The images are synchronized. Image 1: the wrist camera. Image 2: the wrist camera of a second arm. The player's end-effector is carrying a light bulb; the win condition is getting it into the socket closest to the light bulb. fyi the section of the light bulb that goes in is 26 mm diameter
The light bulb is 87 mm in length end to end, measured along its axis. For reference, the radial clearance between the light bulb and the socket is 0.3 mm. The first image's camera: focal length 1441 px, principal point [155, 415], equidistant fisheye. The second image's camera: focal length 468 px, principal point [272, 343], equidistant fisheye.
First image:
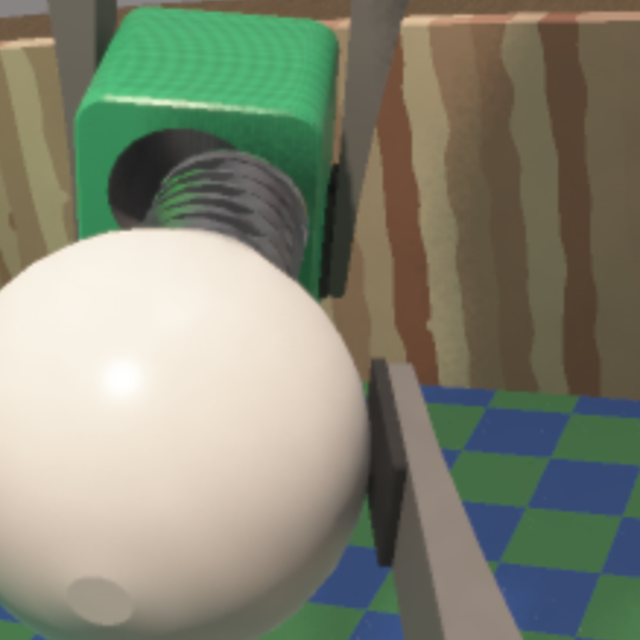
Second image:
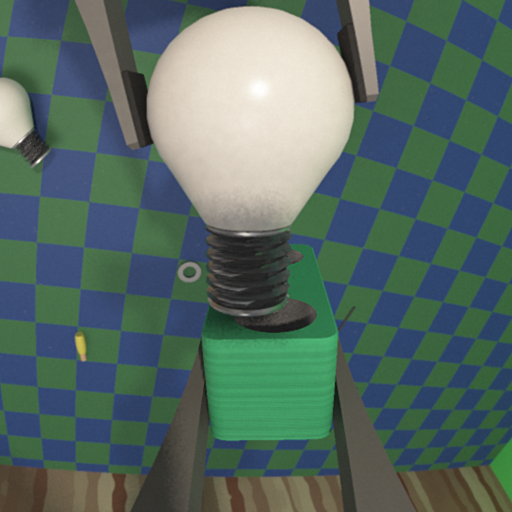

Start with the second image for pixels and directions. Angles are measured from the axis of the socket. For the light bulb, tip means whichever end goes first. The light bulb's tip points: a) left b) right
a
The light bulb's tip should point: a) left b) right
b
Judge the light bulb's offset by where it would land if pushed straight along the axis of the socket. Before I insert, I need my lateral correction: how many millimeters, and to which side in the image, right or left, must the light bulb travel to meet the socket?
8.4 mm, right
